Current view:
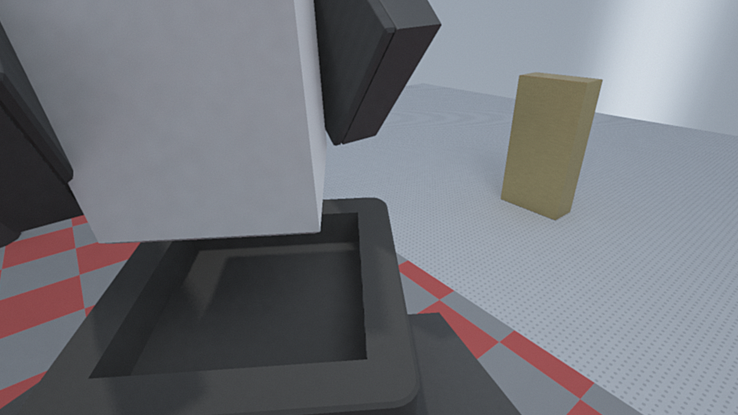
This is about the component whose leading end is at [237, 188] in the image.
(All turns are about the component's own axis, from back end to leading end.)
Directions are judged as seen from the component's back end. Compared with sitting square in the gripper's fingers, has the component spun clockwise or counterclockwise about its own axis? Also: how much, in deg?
30° clockwise
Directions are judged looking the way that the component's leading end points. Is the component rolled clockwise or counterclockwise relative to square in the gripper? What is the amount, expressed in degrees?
30° clockwise
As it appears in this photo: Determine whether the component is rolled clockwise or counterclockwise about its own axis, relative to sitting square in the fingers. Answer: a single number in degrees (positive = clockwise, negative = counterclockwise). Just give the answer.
+30
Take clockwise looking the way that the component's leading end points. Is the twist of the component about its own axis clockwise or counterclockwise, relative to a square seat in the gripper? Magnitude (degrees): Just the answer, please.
30° clockwise
